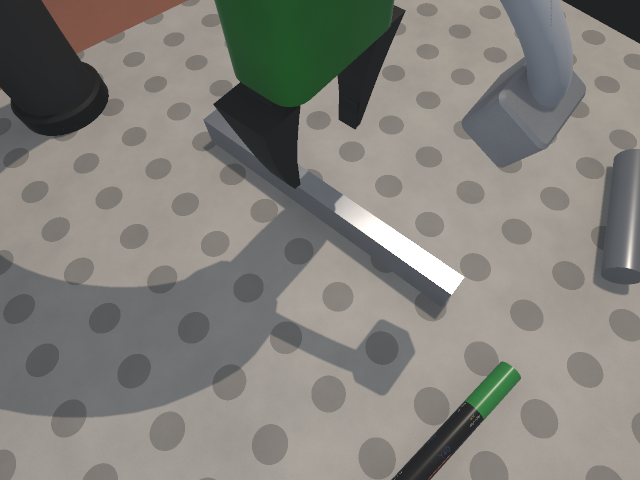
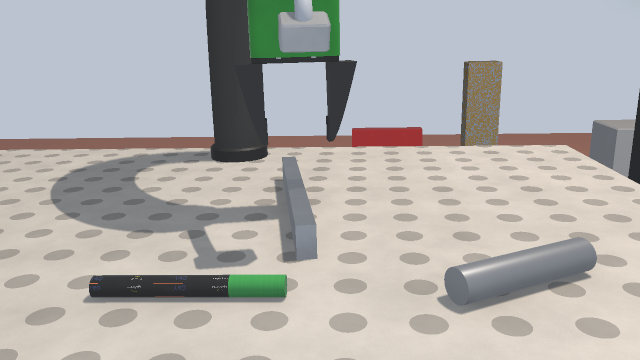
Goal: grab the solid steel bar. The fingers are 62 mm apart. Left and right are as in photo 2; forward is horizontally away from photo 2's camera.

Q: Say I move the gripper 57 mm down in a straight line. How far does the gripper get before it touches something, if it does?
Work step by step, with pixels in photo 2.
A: Path of the gripper's tip: [298, 141] to [300, 194]
Height above the table: 75 mm to 17 mm
Nothing is in the way.
Answer: All the way
